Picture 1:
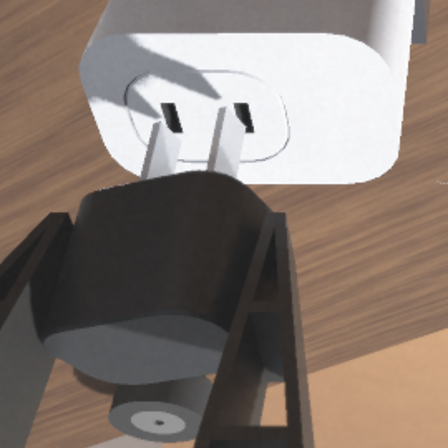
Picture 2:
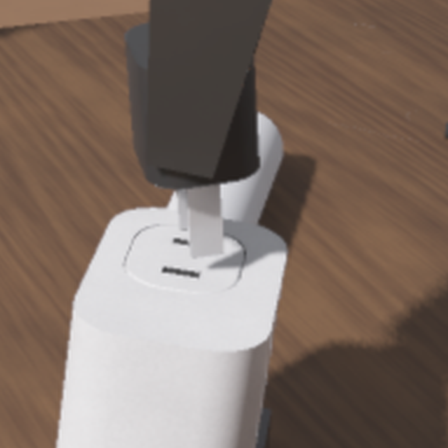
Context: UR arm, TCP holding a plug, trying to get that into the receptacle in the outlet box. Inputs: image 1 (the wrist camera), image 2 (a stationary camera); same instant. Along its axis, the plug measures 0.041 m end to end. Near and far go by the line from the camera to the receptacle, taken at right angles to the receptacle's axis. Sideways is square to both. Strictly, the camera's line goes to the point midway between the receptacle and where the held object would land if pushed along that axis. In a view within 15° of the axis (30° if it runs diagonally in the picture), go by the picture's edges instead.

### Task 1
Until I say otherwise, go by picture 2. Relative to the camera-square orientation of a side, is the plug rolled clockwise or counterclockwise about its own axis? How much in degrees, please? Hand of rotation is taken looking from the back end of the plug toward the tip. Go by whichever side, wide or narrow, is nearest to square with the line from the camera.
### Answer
counterclockwise, 9 deg

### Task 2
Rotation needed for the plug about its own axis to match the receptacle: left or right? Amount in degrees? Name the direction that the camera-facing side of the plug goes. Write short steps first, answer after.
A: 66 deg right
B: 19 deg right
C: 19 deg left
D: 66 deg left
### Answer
Across its tip, its midline runs from x=185, y=244 to x=217, y=239
Matched to the receptacle, that would run from x=185, y=242 to x=217, y=241
So it's rolled about 19° right
Final answer: C

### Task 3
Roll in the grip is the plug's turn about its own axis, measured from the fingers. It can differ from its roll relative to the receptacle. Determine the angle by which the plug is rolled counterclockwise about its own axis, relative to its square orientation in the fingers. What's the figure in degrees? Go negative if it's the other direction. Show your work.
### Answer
Across its tip, its midline runs from x=185, y=244 to x=217, y=239
Square in the fingers, that would run from x=185, y=242 to x=217, y=241
So it's rolled about 19° counterclockwise
Final answer: 19
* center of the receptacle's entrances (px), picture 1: x=208, y=118
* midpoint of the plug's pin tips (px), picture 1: x=200, y=123
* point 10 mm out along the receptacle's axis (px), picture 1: x=195, y=159
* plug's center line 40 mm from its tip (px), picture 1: x=152, y=344
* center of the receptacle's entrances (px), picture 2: x=186, y=257
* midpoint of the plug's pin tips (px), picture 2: x=201, y=241
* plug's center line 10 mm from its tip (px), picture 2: x=198, y=194
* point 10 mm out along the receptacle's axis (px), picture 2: x=192, y=211
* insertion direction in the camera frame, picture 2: [-0.16, 0.94, 0.30]
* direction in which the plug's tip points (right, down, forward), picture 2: [0.03, 0.95, 0.30]
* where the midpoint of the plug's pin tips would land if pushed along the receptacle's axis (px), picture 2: x=198, y=259
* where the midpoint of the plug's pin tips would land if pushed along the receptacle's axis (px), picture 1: x=205, y=108
